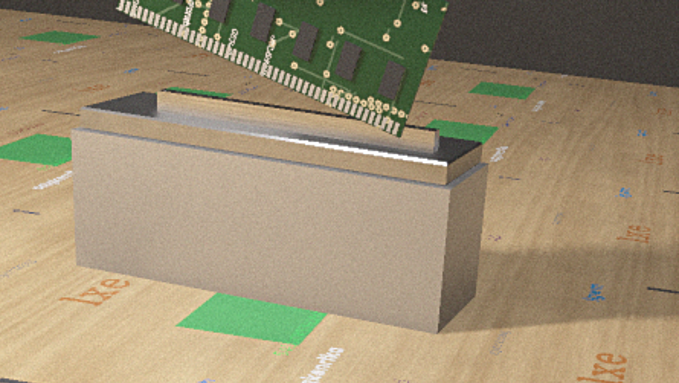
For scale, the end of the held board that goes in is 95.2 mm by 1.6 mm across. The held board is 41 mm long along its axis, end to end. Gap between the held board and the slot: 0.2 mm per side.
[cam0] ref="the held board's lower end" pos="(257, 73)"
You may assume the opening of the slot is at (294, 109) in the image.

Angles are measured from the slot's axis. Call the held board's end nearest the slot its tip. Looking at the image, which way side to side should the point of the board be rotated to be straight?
Right
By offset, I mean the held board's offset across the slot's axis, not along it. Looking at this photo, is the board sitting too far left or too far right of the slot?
It's sitting too far left.
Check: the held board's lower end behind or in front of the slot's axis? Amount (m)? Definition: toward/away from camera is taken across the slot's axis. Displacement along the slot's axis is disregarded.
Hard to tell from this view: somewhere between 0.035 m in front and 0.023 m in front. A closer look or another angle would help.
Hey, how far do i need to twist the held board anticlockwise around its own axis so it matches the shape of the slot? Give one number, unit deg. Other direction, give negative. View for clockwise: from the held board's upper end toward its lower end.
-3
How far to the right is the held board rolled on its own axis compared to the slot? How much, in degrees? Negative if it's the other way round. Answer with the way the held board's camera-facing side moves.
3
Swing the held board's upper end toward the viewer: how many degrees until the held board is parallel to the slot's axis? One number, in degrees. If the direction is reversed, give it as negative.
-7
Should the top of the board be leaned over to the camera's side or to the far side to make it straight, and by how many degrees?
To the far side, 7 degrees.
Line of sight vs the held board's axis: 75°
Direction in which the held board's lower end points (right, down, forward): [-0.35, 0.82, 0.45]
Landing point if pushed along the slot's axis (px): (256, 125)
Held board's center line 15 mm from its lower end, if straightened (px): (258, 21)
